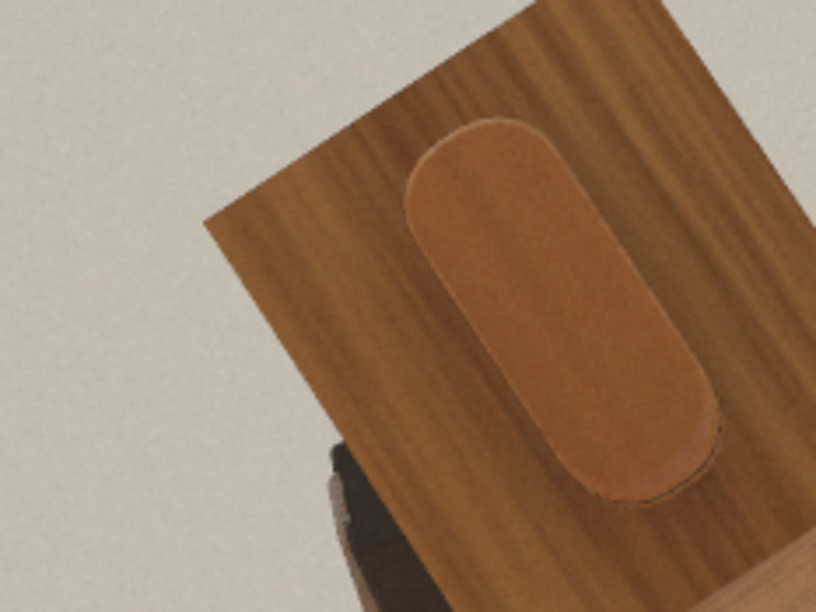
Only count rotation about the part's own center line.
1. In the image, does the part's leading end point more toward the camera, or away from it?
toward

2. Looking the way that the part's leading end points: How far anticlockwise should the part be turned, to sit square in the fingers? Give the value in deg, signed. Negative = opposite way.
18
